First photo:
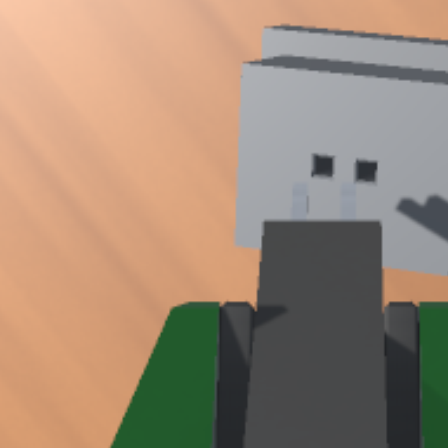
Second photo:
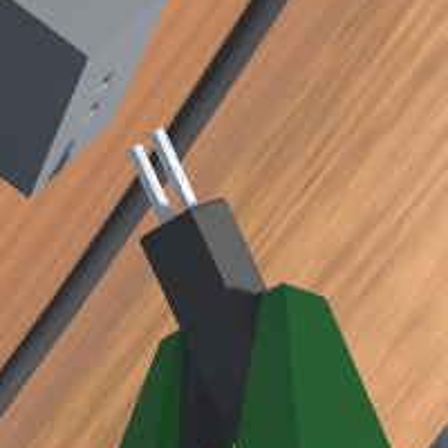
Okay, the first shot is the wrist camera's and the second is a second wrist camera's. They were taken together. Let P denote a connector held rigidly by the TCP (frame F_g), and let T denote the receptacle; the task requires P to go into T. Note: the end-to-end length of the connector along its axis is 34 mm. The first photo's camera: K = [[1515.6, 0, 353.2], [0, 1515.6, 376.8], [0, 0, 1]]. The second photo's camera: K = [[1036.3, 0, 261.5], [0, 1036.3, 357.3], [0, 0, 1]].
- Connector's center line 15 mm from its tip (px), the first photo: [321, 307]
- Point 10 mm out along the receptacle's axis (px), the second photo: [189, 162]
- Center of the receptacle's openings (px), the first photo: [344, 169]

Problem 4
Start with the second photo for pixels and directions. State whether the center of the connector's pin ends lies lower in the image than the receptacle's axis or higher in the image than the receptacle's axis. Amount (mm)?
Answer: 1 mm lower

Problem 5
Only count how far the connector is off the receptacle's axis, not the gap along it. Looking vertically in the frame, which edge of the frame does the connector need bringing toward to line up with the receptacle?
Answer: The top edge

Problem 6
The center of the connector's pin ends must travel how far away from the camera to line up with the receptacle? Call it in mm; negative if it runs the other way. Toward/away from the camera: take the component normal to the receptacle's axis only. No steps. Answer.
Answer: 0
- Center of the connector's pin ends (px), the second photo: [144, 139]
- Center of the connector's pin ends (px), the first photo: [324, 189]
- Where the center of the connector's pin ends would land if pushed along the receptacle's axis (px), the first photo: [350, 178]
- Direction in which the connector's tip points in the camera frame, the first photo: [0.00, -0.61, 0.79]
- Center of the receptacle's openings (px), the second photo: [100, 95]
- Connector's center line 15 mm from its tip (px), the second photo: [214, 291]
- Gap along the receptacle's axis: 6 mm
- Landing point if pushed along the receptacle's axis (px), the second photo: [95, 102]

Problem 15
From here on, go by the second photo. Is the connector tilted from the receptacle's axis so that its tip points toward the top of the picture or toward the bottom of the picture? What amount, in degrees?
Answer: 29° up

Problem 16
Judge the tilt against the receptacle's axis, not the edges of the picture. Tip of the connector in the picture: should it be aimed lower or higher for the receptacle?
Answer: lower

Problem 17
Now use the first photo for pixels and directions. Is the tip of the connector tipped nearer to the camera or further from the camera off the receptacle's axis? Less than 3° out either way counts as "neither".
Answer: Further

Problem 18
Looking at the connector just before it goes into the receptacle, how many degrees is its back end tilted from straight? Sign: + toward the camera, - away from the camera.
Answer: +9°
